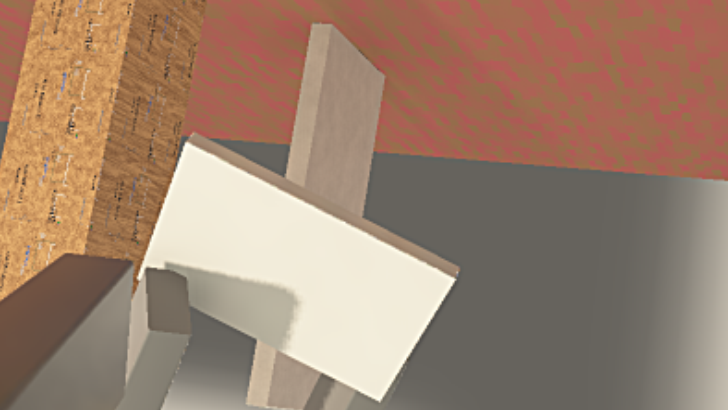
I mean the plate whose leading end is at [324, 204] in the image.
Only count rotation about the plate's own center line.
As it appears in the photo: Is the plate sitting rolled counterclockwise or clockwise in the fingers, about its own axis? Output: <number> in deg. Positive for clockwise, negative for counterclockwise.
27
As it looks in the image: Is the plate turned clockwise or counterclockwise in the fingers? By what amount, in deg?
Clockwise, 27°
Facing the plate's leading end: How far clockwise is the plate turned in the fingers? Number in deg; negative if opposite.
27
